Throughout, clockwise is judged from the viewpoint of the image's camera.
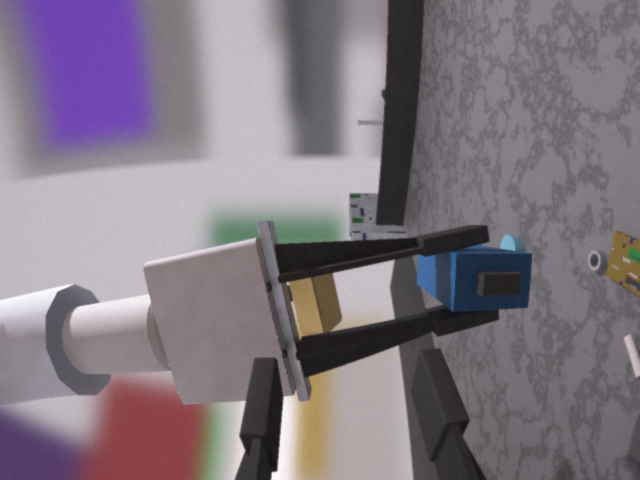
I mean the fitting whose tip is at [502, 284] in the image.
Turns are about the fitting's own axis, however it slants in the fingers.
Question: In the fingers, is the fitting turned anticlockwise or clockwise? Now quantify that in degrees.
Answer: Clockwise, 12 degrees
